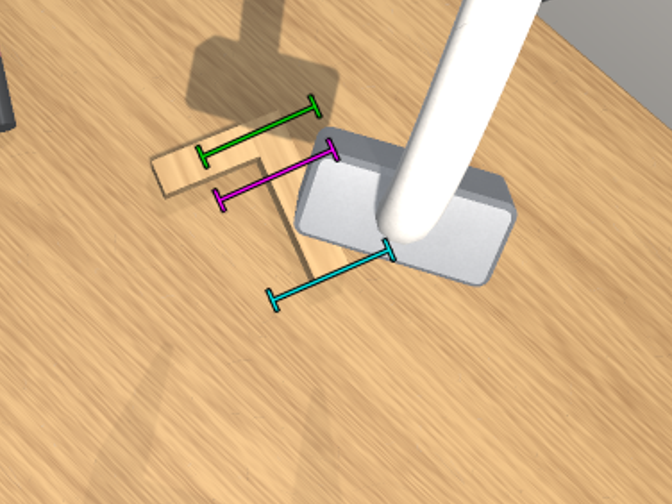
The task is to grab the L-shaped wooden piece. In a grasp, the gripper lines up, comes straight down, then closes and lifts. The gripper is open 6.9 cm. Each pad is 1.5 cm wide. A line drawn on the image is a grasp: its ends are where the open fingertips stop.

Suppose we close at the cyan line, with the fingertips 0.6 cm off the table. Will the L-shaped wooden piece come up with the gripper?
Yes
